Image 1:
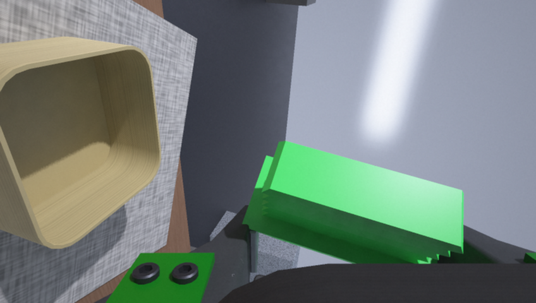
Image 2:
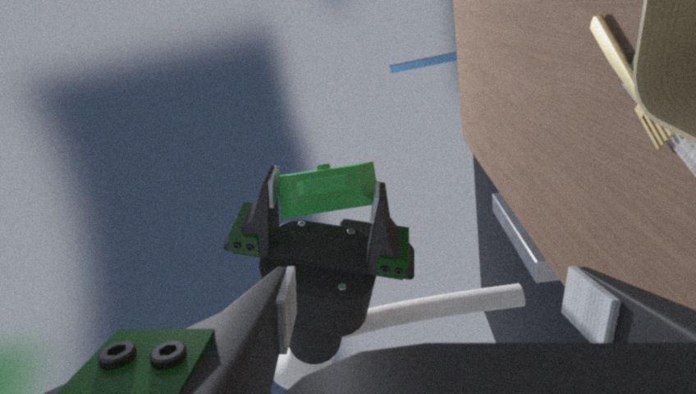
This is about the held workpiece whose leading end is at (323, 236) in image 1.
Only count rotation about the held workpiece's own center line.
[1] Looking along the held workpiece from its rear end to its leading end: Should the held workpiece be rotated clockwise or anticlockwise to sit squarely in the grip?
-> anticlockwise
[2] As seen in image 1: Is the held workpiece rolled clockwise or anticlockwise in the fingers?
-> clockwise
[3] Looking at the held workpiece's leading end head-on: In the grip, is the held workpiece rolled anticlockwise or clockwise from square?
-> anticlockwise
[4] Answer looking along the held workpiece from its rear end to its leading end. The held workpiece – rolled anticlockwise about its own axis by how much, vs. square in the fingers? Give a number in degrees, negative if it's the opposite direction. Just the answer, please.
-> -18
